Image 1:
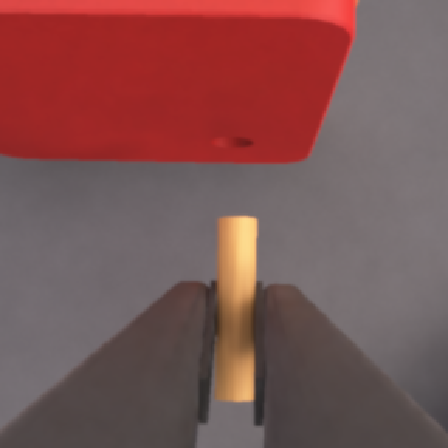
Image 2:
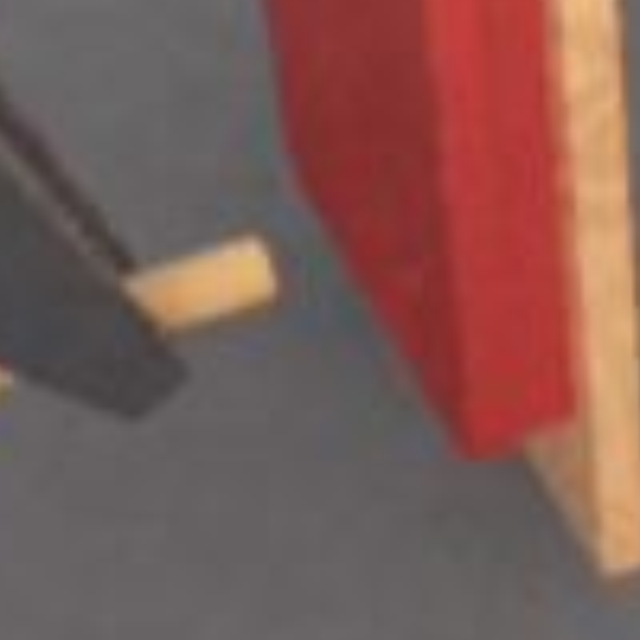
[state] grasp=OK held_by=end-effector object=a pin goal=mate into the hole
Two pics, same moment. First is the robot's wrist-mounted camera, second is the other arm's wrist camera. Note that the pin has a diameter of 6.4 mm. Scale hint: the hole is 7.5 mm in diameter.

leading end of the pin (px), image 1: (237, 219)
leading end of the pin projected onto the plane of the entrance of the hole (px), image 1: (239, 129)
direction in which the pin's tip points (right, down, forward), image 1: [0.02, -1.00, 0.00]
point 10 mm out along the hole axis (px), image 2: (318, 312)
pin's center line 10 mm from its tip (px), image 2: (164, 299)

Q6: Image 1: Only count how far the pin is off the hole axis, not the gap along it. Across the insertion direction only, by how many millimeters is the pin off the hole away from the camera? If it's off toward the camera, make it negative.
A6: -8.8 mm

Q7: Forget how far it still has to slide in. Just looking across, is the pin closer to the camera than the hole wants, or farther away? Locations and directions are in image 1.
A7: closer
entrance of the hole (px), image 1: (232, 142)
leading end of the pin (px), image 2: (263, 266)
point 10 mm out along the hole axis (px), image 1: (230, 198)
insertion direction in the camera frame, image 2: [0.89, -0.28, 0.36]
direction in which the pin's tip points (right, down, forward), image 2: [0.88, -0.30, 0.36]

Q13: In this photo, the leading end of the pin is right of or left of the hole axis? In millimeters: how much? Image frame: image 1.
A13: right, 1.2 mm
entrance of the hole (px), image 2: (413, 283)
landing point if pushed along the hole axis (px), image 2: (409, 222)
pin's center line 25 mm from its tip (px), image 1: (234, 370)

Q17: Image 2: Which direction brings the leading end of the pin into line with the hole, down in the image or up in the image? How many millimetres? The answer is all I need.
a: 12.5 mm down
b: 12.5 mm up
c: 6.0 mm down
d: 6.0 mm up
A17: c
